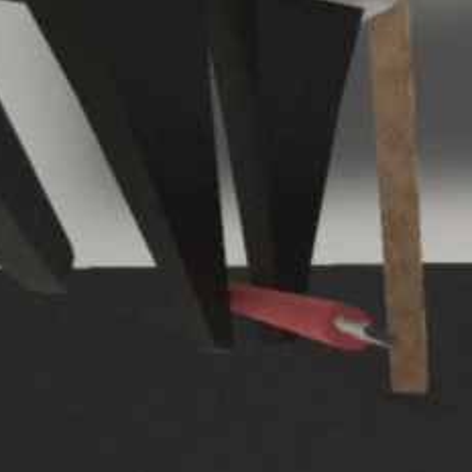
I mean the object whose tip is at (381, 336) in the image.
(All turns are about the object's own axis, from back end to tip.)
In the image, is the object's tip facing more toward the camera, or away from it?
Toward
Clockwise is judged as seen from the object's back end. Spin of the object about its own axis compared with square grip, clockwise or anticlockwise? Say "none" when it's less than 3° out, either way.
Anticlockwise
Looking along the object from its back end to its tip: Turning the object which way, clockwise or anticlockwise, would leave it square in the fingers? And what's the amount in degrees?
Clockwise, 21.3°
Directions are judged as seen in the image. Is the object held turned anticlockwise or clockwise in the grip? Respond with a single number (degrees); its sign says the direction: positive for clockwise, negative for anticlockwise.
+21.3
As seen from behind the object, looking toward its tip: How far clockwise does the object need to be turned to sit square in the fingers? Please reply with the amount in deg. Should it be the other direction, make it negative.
+21.3
